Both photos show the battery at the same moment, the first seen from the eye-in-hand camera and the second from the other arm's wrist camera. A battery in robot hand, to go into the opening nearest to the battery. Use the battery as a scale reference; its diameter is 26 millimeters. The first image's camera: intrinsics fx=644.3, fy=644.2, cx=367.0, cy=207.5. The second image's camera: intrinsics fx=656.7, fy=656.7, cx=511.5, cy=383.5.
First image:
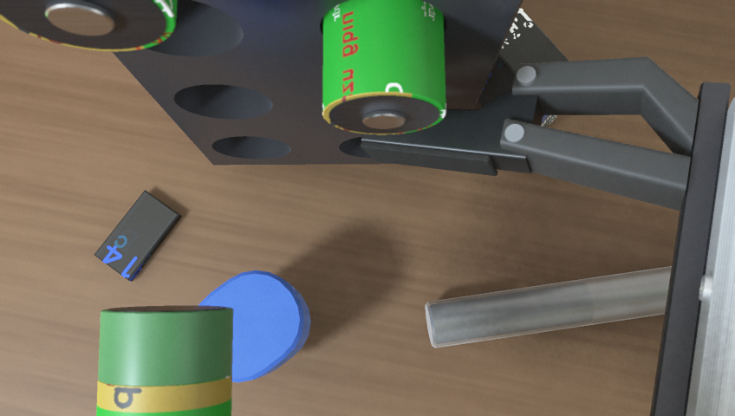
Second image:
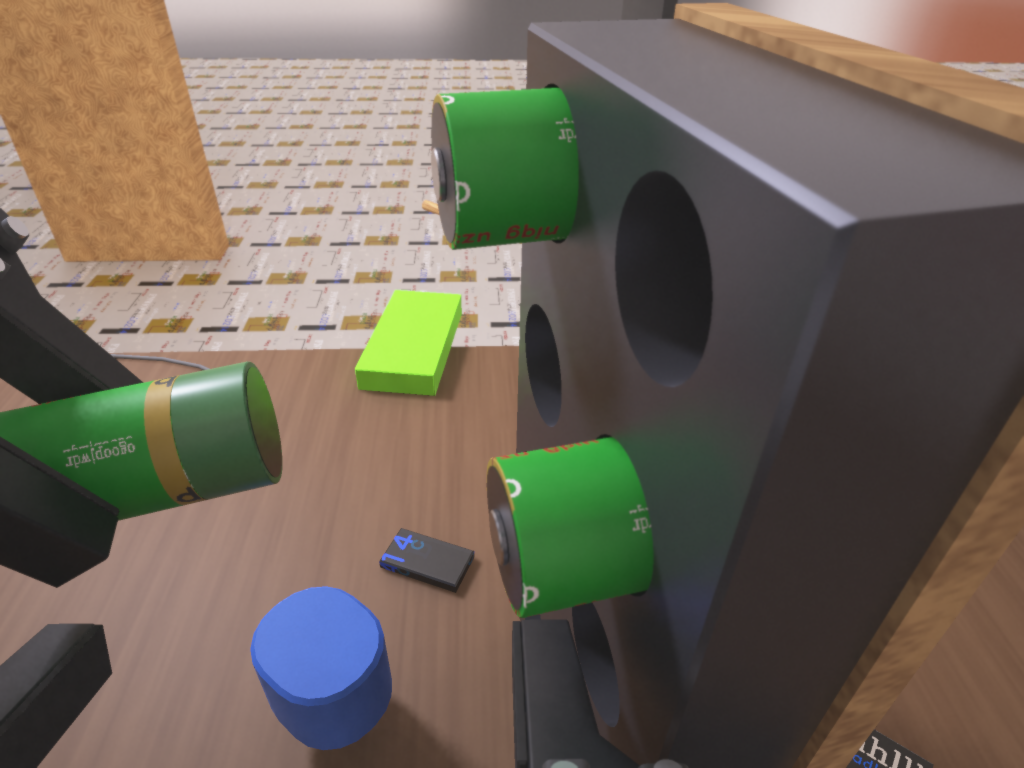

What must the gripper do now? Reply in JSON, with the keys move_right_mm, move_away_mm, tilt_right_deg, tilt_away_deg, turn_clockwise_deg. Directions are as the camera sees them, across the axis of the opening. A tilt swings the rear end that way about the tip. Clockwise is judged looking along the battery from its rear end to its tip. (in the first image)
{"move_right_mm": -1.2, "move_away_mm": -4.3, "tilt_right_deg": -2, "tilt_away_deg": -5, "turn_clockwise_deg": 0}
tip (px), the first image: [168, 307]
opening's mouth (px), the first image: [178, 29]
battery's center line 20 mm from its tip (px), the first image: [166, 407]
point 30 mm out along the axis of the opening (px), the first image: [171, 162]
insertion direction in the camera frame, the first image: [-0.01, -0.98, 0.20]
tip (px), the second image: [265, 422]
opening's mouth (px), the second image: [541, 365]
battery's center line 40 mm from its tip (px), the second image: [59, 467]
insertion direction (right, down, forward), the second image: [0.97, -0.14, 0.21]
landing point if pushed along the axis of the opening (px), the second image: [540, 381]
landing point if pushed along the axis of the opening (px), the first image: [183, 38]
